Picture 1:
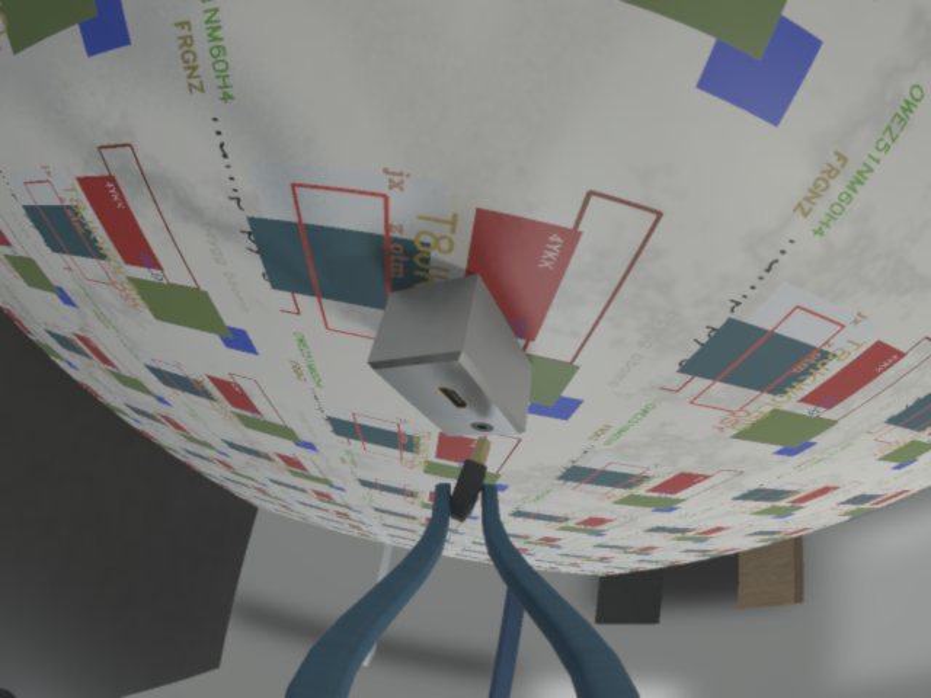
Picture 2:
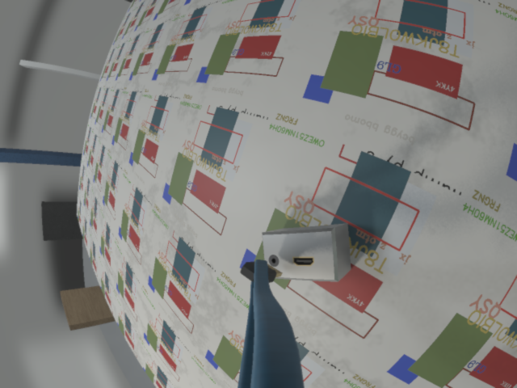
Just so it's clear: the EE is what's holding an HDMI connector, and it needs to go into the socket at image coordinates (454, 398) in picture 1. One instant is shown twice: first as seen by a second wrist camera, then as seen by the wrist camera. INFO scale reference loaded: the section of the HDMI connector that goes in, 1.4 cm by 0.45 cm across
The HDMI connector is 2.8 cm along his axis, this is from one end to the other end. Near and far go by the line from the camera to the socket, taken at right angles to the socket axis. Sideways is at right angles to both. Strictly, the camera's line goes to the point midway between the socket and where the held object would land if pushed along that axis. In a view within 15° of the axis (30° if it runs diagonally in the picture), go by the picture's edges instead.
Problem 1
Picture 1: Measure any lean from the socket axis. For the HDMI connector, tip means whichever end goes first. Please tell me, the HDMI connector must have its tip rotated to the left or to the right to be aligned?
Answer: To the left.
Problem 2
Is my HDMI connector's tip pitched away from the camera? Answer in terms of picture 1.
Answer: No.
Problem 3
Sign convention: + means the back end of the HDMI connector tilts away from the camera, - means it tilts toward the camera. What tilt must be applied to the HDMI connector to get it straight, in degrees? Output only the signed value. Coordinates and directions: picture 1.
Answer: -3
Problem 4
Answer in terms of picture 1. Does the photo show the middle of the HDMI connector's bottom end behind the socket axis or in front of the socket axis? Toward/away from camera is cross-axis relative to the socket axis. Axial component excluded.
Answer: Behind
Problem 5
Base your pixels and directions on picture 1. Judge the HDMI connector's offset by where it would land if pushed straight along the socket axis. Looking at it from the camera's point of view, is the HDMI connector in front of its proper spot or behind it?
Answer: behind
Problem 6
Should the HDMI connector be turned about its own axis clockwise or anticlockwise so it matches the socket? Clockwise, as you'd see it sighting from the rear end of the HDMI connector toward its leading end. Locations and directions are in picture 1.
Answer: Anticlockwise
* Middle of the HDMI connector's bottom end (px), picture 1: (484, 444)
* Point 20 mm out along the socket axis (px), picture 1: (442, 454)
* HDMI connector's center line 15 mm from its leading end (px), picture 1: (470, 483)
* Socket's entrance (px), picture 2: (303, 261)
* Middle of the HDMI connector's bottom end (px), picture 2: (273, 270)
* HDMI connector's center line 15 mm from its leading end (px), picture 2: (260, 272)
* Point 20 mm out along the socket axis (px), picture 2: (287, 268)
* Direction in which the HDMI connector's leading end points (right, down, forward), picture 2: [0.58, 0.20, 0.79]
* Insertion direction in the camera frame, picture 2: [0.61, 0.01, 0.79]
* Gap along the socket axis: 9 mm
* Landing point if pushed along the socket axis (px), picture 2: (280, 267)
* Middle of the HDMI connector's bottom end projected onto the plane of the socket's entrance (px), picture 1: (488, 420)
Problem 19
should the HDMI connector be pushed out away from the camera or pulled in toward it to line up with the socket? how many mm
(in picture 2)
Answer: pulled in toward the camera, 19 mm
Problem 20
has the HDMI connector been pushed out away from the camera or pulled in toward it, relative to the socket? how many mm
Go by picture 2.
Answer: pushed out away from the camera, 19 mm
